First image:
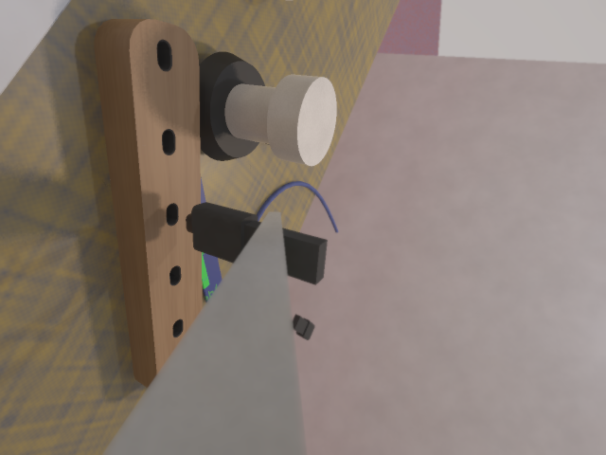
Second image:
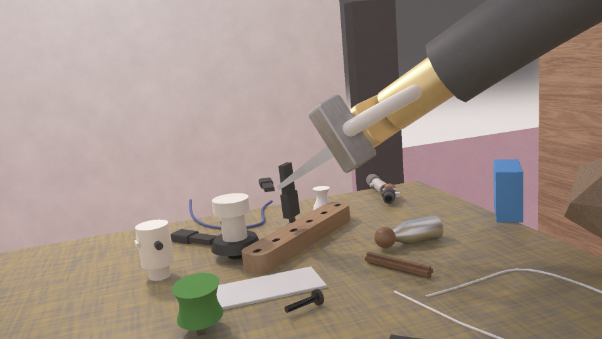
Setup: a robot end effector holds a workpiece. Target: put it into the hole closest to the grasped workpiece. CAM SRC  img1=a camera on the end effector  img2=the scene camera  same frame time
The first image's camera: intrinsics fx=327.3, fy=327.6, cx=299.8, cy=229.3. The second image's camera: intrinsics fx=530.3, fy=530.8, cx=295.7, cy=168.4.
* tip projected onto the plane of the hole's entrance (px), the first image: (175, 217)
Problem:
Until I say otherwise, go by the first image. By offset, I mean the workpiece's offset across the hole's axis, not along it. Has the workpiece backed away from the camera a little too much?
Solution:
Yes
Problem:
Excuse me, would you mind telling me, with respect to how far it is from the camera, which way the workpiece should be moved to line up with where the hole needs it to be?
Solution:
Nearer the camera
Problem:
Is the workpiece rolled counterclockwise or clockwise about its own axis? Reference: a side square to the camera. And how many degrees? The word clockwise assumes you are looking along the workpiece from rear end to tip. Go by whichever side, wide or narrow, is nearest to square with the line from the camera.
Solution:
counterclockwise, 28°
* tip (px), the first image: (190, 222)
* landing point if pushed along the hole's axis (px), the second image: (293, 229)
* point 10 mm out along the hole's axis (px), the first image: (187, 219)
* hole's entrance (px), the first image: (172, 214)
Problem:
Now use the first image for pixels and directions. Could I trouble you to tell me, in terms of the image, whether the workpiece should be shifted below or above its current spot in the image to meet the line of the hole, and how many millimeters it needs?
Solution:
Above, 0.8 mm
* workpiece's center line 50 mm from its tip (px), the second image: (287, 181)
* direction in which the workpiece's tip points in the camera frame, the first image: [-0.87, -0.23, 0.44]
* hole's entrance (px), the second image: (293, 230)
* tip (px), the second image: (292, 221)
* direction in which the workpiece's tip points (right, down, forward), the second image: [0.12, 0.96, 0.26]
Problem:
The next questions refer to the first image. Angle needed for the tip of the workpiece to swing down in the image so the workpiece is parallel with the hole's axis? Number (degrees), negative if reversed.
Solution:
-2
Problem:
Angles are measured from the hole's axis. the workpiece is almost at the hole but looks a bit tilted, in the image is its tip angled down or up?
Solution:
its tip is angled down.
